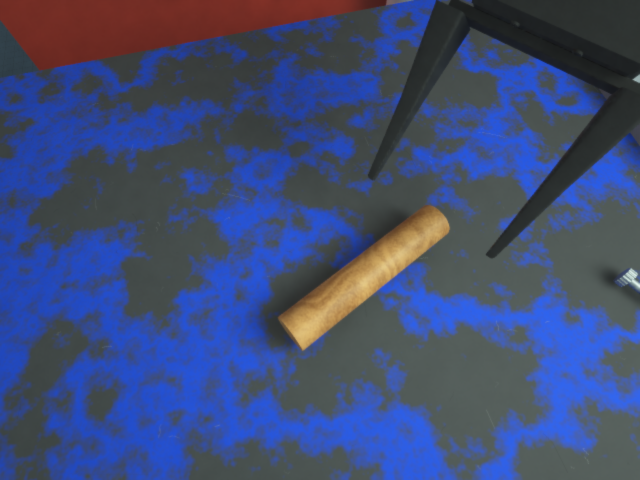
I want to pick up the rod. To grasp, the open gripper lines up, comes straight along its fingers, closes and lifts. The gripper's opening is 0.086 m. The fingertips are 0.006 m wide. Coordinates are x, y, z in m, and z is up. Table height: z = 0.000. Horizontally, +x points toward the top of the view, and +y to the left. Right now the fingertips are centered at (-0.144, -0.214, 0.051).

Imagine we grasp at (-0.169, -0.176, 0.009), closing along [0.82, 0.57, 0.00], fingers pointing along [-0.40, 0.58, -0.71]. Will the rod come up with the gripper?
Yes
